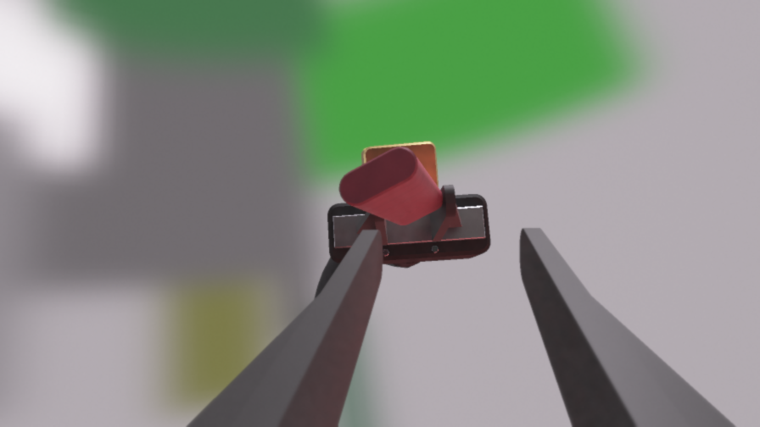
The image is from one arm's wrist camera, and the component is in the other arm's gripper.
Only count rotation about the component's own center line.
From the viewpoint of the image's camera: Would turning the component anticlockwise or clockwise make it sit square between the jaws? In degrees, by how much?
Clockwise, 22.0 deg
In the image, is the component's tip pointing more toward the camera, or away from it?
Toward
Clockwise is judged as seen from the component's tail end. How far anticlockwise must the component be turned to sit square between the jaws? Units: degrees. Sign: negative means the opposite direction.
22.0
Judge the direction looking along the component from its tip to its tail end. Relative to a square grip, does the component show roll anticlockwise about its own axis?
Yes
